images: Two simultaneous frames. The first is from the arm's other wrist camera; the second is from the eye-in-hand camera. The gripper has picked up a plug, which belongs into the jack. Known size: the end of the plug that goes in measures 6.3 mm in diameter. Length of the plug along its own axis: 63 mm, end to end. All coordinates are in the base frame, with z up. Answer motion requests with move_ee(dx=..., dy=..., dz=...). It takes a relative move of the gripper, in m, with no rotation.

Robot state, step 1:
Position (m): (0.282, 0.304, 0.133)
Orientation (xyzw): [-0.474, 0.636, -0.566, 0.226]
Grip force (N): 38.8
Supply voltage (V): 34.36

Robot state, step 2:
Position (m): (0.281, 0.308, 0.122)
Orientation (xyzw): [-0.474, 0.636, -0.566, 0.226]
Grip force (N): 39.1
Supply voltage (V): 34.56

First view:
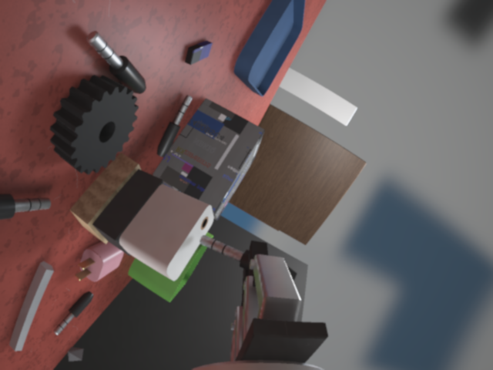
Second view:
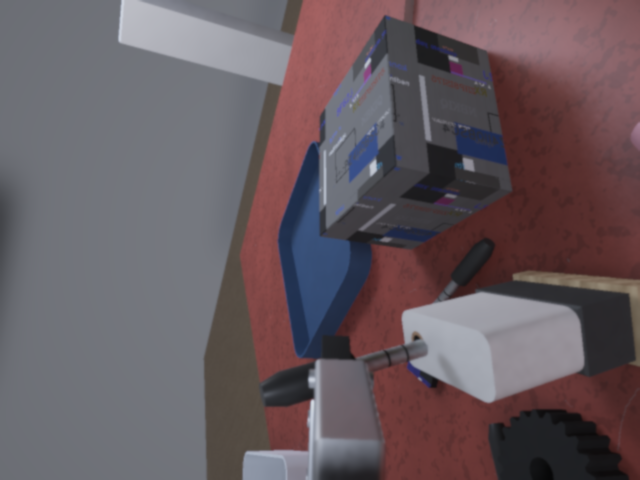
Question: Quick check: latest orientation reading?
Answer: [-0.474, 0.636, -0.566, 0.226]
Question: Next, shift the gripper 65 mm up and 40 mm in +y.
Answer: move_ee(dx=0.000, dy=0.040, dz=0.065)
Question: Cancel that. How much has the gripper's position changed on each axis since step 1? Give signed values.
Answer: (-0.001, 0.004, -0.011)
